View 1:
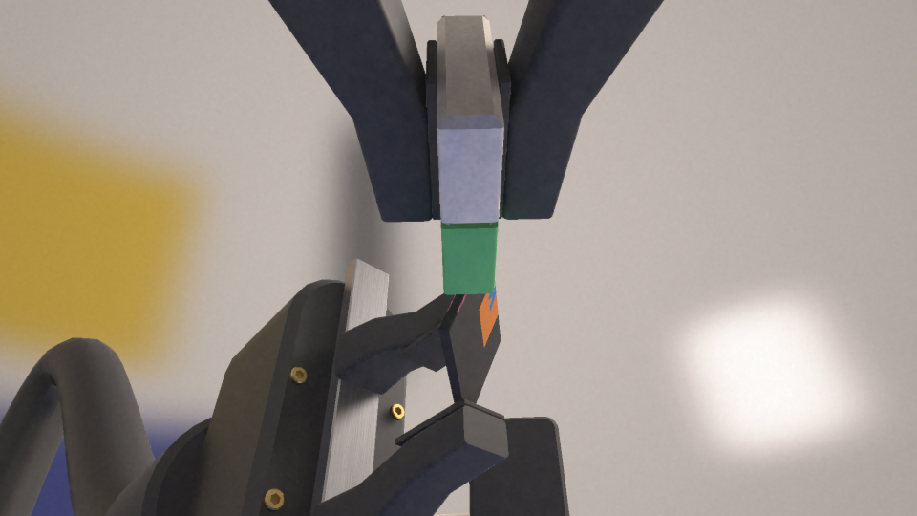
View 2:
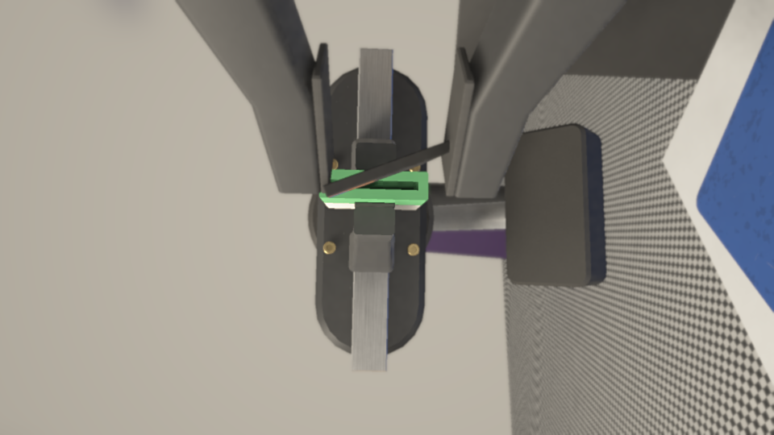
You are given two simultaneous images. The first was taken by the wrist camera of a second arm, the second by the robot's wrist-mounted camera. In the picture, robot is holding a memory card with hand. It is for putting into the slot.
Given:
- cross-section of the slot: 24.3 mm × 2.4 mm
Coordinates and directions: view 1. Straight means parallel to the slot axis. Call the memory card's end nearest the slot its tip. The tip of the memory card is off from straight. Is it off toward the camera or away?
away
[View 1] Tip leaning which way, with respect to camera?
Away from the camera.
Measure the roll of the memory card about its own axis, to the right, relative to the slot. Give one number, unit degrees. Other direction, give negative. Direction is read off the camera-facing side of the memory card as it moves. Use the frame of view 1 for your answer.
-22
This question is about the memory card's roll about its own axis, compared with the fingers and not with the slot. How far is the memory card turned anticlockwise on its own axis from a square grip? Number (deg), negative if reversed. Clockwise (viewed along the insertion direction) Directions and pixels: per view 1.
21
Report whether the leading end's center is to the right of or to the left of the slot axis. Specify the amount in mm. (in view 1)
0 mm
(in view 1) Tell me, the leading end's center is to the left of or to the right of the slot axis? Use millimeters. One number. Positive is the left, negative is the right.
0
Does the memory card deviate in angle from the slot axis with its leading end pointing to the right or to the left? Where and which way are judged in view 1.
left
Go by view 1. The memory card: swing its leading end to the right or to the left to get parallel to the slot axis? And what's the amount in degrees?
right, 6°
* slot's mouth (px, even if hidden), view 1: [465, 228]
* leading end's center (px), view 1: [466, 282]
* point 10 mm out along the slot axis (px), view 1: [465, 267]
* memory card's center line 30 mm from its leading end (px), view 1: [480, 374]
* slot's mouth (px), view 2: [374, 184]
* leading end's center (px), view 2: [374, 177]
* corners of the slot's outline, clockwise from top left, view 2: [329, 179], [418, 181], [418, 190], [329, 188]
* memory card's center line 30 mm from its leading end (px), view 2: [387, 168]
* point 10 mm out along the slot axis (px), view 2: [374, 179]
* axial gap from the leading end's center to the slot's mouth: 14 mm
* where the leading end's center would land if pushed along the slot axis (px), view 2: [373, 185]
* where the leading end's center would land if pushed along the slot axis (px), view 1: [466, 228]
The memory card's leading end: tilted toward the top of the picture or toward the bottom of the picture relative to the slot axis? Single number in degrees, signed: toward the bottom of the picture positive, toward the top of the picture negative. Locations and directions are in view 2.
-6
